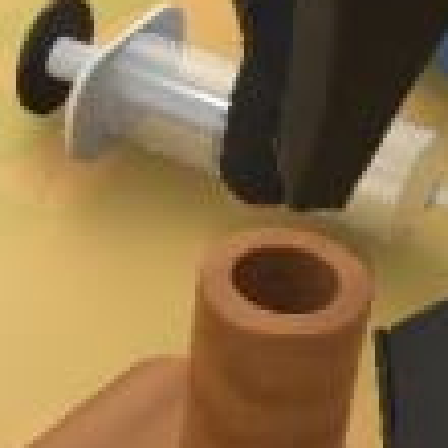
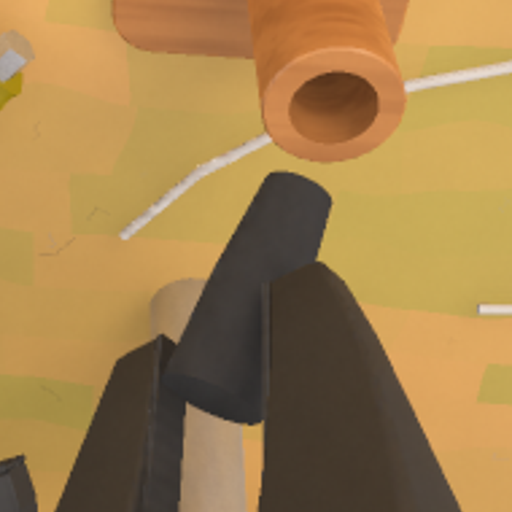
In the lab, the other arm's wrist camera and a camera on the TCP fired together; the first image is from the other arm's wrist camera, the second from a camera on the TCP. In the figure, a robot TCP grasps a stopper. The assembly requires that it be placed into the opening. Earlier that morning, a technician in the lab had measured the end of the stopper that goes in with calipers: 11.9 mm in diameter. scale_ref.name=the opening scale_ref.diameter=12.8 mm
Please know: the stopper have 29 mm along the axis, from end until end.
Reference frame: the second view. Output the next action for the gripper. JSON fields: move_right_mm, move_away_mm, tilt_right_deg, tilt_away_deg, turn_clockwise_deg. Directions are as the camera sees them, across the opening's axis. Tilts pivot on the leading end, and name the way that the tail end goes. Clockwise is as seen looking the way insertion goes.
{"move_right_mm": 6.6, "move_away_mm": 2.8, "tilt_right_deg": 28, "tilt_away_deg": -17, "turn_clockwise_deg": 0}
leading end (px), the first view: [261, 167]
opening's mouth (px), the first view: [285, 278]
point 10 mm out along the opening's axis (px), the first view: [295, 210]
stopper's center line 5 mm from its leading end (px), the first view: [270, 148]
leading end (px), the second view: [298, 191]
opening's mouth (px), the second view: [333, 108]
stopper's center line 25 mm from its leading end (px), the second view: [224, 366]
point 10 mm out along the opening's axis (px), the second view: [343, 153]
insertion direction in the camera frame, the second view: [-0.01, -0.64, 0.77]
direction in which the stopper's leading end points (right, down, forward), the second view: [0.40, -0.81, 0.43]
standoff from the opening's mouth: 19 mm
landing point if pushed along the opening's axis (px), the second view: [284, 101]
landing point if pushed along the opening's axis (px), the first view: [244, 304]
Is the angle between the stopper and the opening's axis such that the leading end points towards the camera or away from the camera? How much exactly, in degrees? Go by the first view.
away, 31.6°
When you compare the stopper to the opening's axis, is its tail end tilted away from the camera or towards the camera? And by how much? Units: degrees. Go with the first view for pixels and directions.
towards, 31.6°
